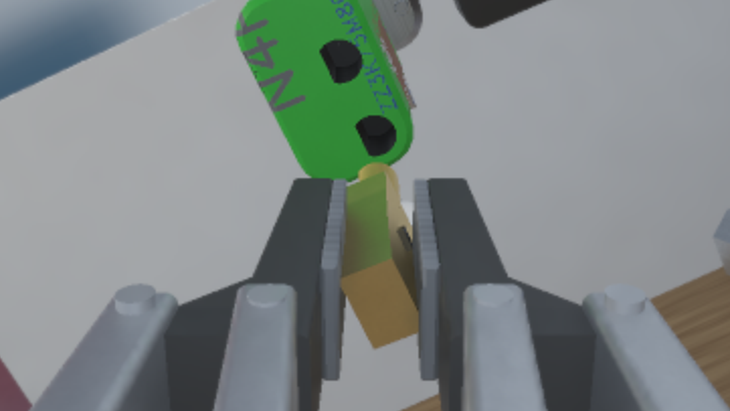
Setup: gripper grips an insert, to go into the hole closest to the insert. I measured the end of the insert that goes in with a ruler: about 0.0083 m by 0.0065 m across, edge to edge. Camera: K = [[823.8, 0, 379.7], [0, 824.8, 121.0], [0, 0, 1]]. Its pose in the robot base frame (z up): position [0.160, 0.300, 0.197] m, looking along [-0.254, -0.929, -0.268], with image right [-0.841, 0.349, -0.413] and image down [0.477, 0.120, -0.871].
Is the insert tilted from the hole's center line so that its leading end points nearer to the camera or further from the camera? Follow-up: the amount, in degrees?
0°
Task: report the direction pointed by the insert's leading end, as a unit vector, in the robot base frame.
[-0.38, -0.92, 0.06]
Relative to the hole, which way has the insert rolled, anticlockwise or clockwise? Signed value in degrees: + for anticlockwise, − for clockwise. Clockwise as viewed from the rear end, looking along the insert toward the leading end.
0
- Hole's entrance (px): [374, 135]
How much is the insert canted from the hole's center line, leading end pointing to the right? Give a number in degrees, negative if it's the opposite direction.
0
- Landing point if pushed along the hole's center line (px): [375, 147]
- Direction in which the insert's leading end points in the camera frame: [-0.02, -0.34, 0.94]
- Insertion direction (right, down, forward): [-0.02, -0.34, 0.94]
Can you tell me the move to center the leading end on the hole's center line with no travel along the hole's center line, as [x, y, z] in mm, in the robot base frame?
[-0.8, 0.5, 2.4]
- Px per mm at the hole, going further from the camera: 4.4
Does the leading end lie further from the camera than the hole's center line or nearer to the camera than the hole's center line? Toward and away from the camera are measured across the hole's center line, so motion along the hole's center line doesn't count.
Further
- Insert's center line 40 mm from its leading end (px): [382, 292]
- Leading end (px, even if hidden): [376, 181]
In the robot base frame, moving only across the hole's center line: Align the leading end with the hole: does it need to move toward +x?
No
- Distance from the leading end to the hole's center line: 3 mm
